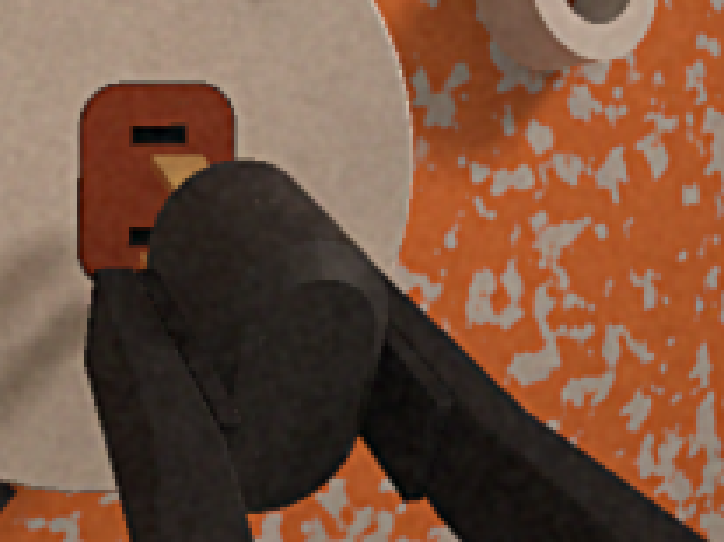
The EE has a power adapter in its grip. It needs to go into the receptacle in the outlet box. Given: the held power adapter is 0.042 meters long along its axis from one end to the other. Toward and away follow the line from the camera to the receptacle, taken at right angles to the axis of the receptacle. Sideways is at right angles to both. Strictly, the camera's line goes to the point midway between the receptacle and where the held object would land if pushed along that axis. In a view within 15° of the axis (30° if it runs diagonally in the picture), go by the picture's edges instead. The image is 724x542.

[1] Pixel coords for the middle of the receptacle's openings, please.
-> (157, 186)

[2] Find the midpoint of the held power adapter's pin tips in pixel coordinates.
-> (169, 209)

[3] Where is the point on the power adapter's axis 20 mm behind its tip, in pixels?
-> (221, 286)

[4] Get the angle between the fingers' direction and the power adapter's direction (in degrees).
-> 0

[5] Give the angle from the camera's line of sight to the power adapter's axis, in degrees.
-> 29

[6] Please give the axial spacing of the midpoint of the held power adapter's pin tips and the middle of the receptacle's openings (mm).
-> 6

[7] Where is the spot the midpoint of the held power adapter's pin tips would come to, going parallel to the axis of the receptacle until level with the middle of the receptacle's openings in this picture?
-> (154, 201)

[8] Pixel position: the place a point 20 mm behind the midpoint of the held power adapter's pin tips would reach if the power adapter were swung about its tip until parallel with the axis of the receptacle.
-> (228, 243)

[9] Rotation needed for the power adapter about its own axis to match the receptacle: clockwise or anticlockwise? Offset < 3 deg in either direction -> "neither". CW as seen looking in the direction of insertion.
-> neither

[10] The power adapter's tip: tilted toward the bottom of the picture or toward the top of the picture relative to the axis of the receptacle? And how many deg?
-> 12 deg up

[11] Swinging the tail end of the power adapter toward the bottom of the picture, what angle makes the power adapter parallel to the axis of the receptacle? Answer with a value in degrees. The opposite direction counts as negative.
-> -12
